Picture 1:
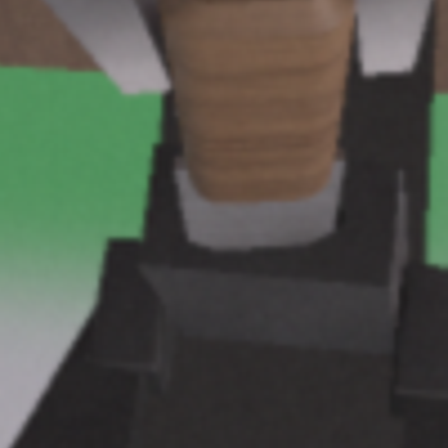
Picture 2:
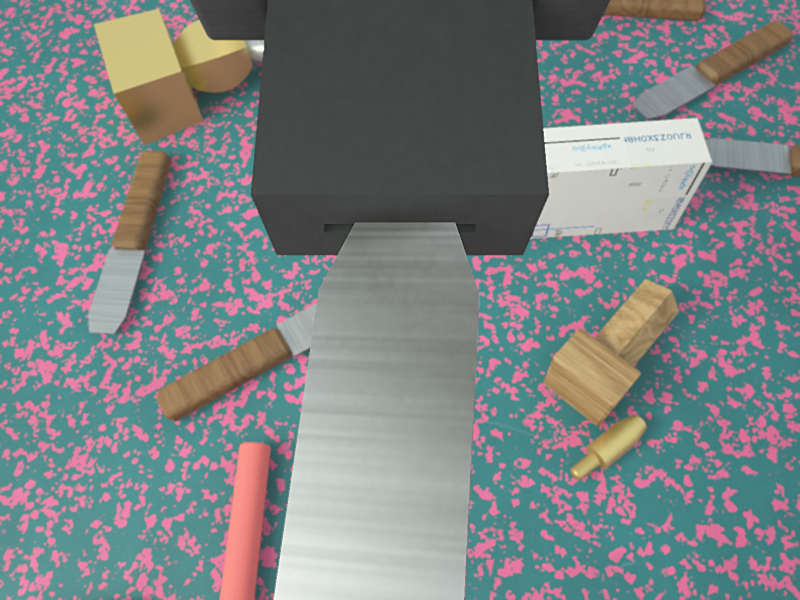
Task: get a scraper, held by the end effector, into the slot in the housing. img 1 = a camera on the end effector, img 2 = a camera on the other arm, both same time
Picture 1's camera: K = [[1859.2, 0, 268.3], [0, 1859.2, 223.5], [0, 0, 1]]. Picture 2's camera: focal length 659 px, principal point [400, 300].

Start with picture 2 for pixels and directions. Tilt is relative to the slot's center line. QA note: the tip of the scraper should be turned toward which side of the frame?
Left

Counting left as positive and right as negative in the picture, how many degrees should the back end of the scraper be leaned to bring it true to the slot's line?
-5°

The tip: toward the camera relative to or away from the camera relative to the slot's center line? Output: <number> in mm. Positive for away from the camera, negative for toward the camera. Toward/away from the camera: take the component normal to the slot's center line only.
-4.2

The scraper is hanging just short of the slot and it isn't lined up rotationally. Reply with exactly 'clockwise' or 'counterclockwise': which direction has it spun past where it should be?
counterclockwise

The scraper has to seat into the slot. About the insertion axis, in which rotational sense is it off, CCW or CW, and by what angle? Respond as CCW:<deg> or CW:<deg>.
CCW:10
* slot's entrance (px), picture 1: [269, 214]
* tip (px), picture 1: [260, 244]
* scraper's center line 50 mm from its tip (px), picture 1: [259, 135]
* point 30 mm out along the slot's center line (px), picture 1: [246, 142]
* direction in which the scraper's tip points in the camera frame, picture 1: [0.00, 0.21, 0.98]
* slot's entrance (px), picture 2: [399, 228]
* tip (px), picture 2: [404, 223]
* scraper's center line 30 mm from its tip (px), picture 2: [376, 517]
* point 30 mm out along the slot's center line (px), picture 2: [399, 503]
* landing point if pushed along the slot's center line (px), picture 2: [404, 210]
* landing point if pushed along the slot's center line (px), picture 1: [261, 247]

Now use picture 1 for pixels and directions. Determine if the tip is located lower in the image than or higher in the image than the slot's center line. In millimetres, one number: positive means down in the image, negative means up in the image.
4.1

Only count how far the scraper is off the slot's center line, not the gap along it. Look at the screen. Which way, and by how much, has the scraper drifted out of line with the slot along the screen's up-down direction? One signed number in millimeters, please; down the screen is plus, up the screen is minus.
+4.1 mm
